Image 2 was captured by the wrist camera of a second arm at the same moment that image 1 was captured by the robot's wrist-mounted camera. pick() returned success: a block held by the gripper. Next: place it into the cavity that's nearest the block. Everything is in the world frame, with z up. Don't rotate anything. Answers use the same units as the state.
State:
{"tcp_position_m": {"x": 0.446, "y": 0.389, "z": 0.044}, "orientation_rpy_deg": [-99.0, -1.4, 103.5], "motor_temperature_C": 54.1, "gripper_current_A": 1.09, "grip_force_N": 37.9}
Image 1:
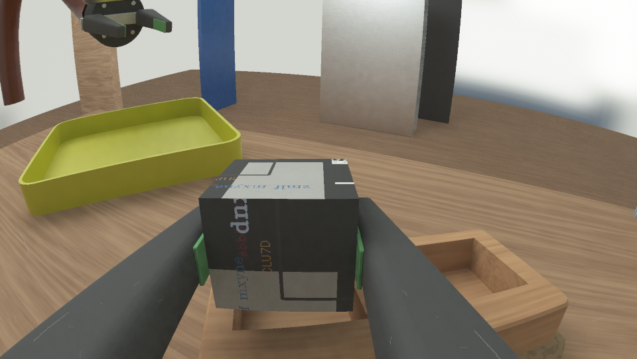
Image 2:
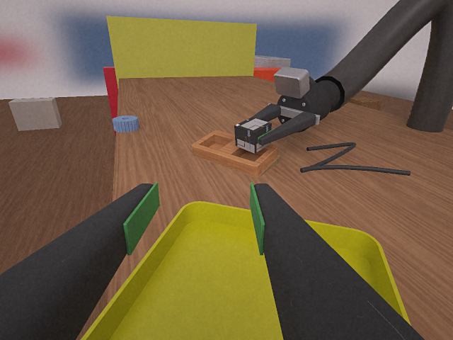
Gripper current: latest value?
1.09 A
